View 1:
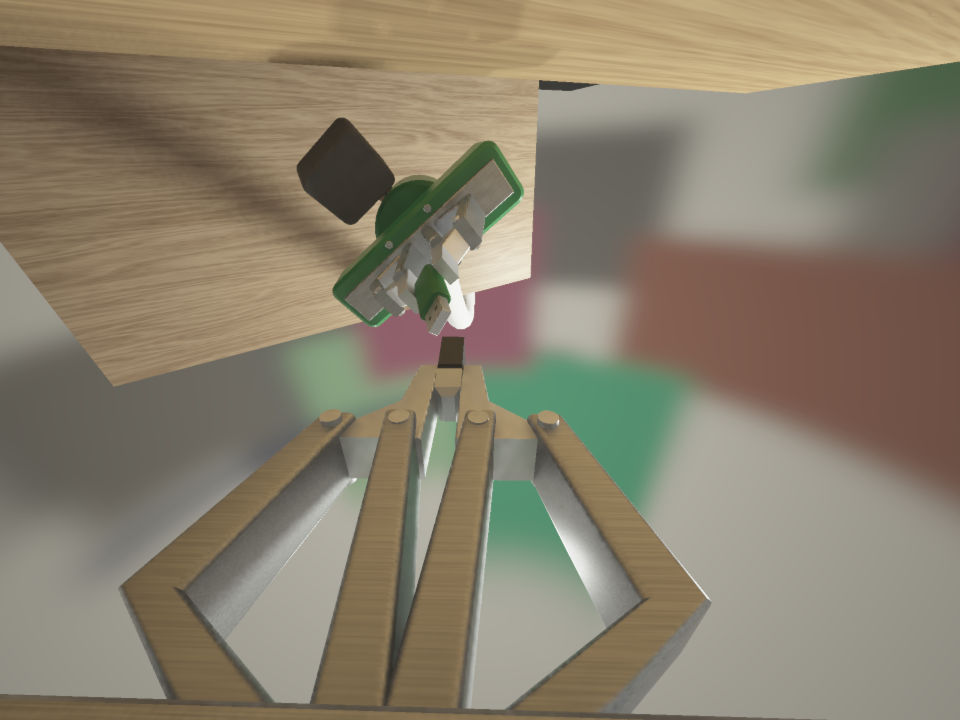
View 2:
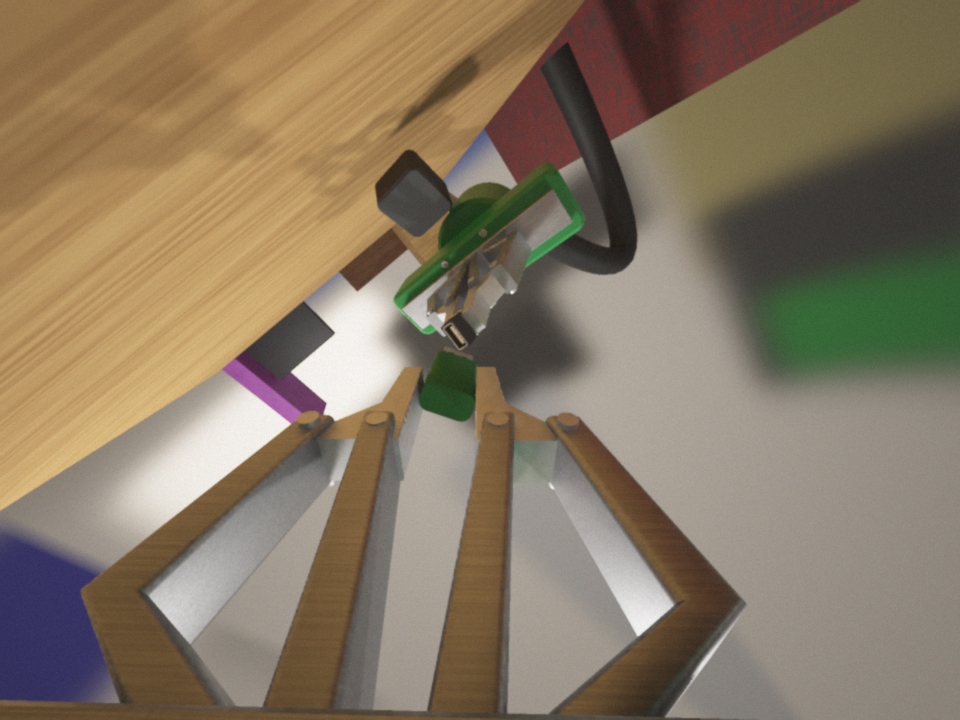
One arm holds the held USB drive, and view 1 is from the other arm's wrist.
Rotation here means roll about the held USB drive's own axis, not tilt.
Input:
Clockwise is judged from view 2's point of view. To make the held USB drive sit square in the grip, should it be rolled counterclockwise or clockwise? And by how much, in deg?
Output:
Counterclockwise, 20.2°
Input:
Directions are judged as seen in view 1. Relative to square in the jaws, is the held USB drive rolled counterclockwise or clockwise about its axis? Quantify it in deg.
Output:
Counterclockwise, 20.2°
